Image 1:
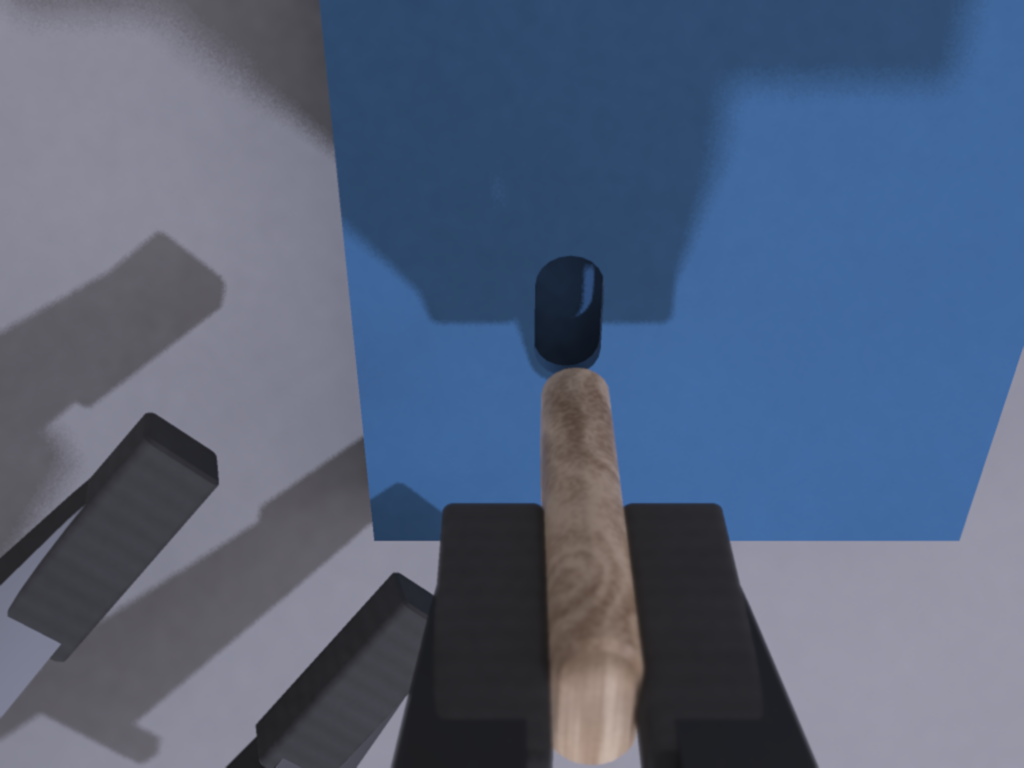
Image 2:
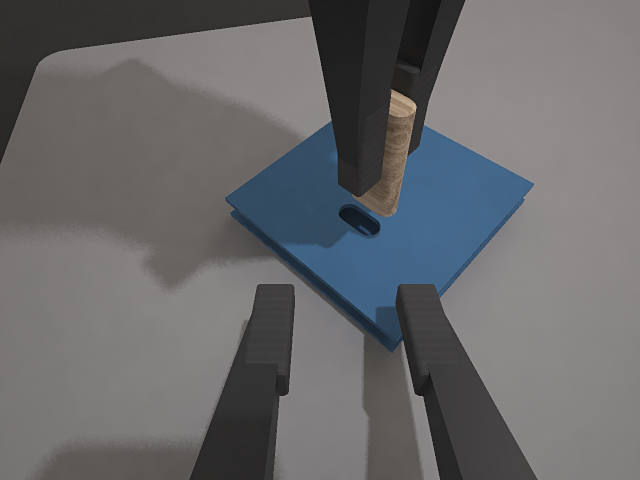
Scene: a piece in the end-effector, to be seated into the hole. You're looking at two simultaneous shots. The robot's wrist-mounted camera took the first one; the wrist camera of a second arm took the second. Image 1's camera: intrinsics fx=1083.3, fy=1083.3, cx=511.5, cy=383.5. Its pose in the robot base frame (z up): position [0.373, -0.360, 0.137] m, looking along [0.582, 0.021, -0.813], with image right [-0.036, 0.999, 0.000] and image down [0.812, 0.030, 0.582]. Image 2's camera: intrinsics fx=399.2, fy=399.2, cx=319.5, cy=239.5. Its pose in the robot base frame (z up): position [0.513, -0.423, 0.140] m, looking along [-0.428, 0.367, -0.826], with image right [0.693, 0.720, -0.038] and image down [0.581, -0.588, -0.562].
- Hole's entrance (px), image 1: x=568, y=317
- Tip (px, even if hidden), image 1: x=573, y=423
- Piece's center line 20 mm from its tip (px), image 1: x=581, y=533
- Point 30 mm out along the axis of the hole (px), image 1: x=579, y=459
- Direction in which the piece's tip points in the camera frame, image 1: [0.00, -0.58, 0.81]
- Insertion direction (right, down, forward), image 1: [0.00, -0.58, 0.81]
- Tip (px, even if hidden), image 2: x=373, y=201
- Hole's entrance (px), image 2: x=359, y=219
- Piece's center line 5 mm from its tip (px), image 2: x=374, y=192
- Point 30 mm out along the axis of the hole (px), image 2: x=362, y=165
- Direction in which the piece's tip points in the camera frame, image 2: [0.04, 0.56, 0.83]
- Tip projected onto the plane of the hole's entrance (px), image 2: x=370, y=227
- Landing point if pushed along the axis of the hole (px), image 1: x=568, y=354
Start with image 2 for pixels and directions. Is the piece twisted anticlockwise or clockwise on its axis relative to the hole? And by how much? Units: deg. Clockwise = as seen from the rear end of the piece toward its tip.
0 degrees
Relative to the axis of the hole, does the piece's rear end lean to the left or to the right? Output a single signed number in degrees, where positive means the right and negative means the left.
0
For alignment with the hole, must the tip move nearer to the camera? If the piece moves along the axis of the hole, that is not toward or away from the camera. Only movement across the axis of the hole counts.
No
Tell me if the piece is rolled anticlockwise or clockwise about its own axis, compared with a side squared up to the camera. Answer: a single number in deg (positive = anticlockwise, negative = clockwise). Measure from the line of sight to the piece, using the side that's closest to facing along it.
-35
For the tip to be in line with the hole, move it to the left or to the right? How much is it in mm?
5 mm left
